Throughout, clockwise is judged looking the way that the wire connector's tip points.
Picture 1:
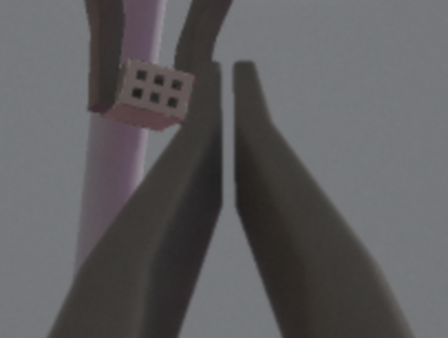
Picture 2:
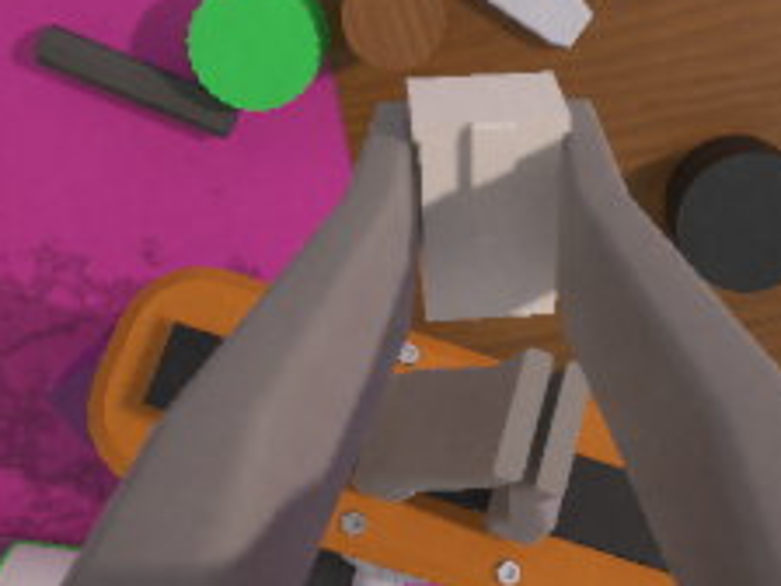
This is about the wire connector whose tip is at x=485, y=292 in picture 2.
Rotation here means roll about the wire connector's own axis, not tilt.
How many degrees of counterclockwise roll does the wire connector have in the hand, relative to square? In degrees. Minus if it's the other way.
7
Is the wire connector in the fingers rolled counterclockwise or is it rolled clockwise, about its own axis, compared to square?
Counterclockwise
